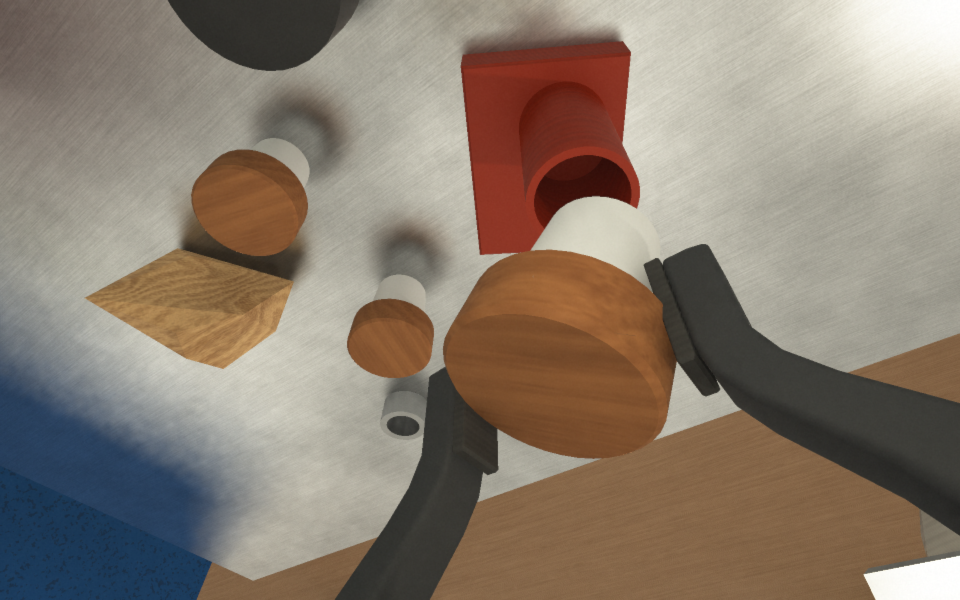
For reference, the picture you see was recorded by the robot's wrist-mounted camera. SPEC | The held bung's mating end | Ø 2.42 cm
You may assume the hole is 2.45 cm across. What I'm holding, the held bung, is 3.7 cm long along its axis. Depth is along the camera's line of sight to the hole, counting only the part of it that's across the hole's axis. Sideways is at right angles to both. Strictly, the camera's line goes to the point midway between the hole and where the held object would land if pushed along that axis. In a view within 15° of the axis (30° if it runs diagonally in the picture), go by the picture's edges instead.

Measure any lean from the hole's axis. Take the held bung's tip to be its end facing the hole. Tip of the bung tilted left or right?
Right

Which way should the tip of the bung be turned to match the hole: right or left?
Left

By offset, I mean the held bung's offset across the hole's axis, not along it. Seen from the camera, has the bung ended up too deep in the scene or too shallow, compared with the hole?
Too shallow

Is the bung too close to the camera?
Yes.
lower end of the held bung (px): [601, 245]
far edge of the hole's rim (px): [592, 239]
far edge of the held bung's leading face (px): [612, 288]
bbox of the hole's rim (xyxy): [534, 155, 631, 241]
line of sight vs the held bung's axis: 39°
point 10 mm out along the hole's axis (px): [587, 221]
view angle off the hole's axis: 30°
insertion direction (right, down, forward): [0.02, -0.64, 0.77]
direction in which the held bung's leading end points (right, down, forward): [0.38, -0.66, 0.65]
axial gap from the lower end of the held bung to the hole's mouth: 34 mm
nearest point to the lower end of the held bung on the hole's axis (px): [603, 282]
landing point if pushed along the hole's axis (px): [579, 167]
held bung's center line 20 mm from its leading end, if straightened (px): [620, 313]
